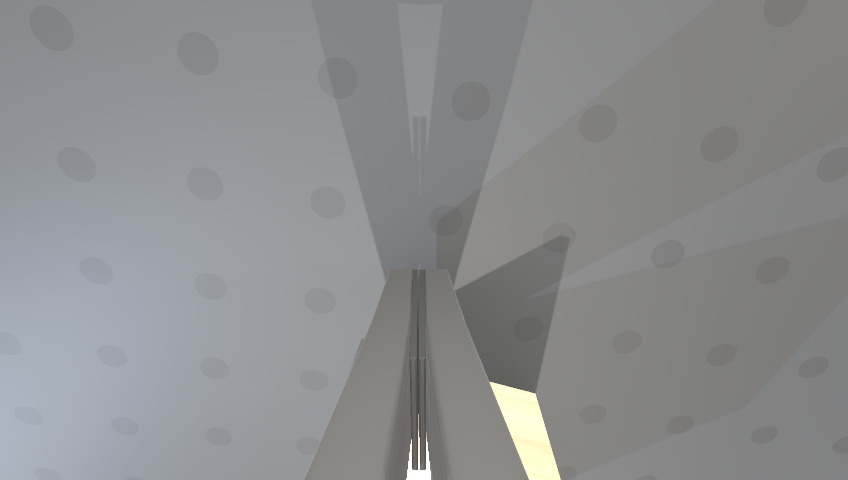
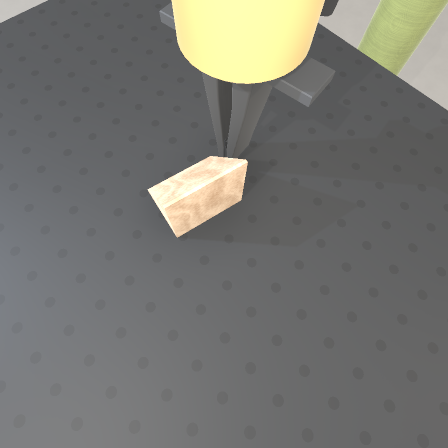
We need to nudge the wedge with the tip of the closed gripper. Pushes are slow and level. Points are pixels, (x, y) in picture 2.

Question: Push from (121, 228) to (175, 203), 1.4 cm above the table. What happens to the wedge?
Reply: It slides along with almost no turn.
